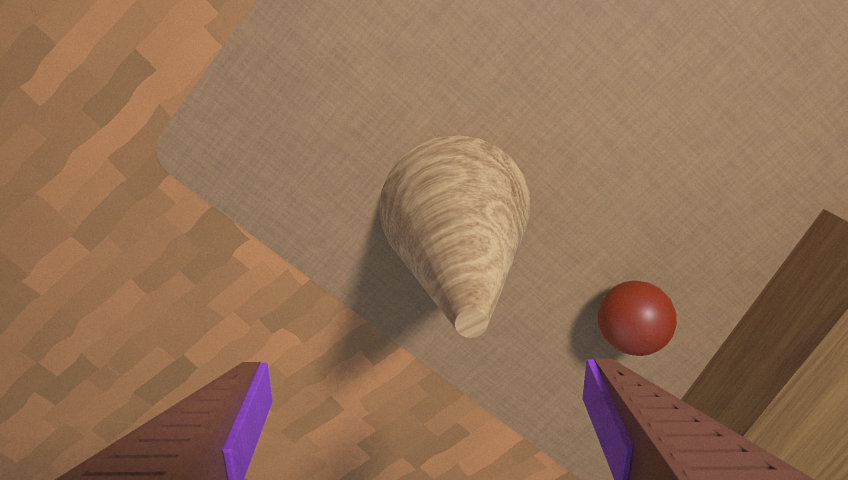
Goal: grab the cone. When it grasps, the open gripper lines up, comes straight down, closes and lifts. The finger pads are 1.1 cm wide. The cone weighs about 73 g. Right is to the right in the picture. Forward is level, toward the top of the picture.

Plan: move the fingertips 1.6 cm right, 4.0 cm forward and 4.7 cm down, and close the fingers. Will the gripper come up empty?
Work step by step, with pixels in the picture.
Open fingertips: (349, 165) and (612, 162)
Their height above the table: 7.6 cm
Way in: clear.
Between the pads: nothing. They close 2.5 cm to the side of it.
Answer: Yes.

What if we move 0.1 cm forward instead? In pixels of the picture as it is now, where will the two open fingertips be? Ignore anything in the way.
(270, 378) and (584, 375)

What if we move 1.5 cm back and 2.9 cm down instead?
(299, 365) and (553, 363)

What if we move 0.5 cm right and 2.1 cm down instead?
(308, 335) and (584, 333)
